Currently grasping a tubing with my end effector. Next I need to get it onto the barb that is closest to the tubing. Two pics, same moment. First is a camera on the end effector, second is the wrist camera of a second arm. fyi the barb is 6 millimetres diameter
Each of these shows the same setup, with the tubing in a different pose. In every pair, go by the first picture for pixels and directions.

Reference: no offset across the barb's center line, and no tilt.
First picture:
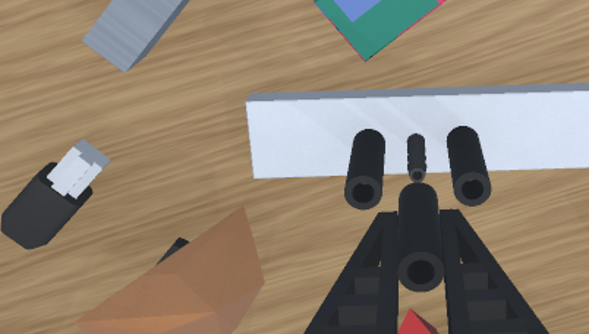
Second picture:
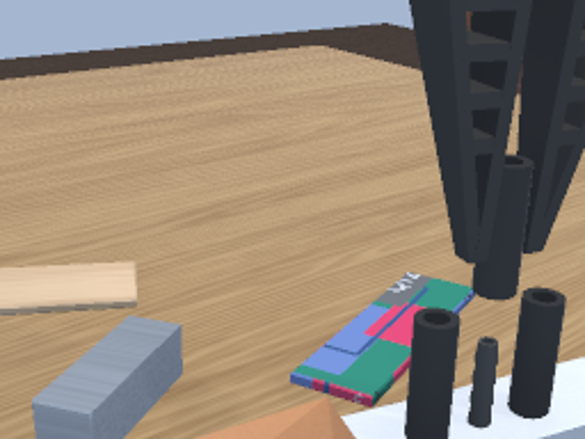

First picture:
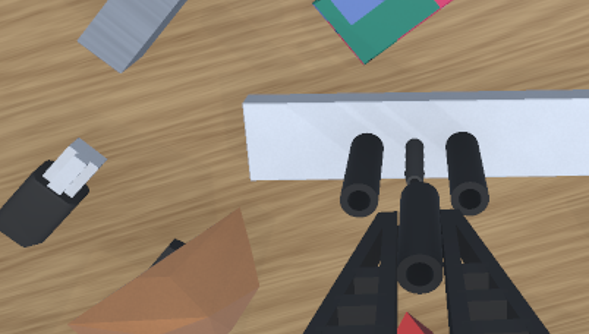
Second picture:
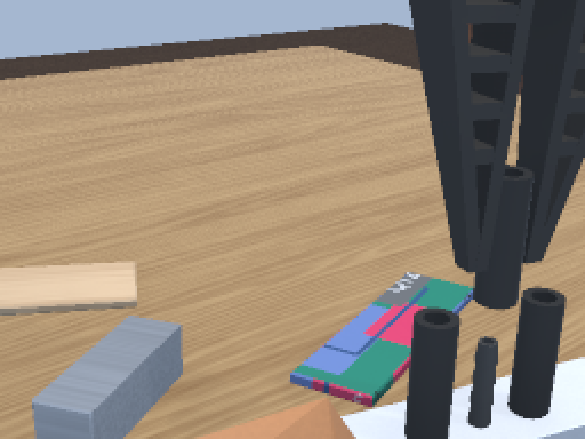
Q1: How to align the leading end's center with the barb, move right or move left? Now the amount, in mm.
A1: Left, 1.5 mm
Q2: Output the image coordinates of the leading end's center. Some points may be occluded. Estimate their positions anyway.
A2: [419, 198]
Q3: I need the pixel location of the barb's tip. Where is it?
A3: [414, 182]
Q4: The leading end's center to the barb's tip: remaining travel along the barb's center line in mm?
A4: 10.1 mm
